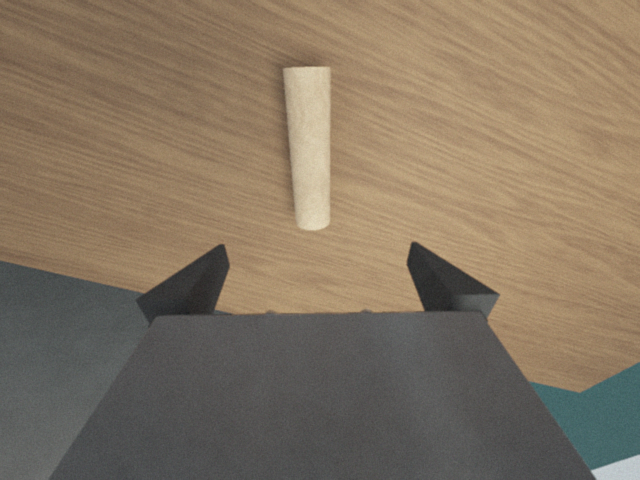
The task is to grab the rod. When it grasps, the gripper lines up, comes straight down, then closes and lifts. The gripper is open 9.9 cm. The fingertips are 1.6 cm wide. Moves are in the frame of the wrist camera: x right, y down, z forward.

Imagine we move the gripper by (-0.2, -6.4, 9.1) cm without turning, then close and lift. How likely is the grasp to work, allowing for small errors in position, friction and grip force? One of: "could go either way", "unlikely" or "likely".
could go either way
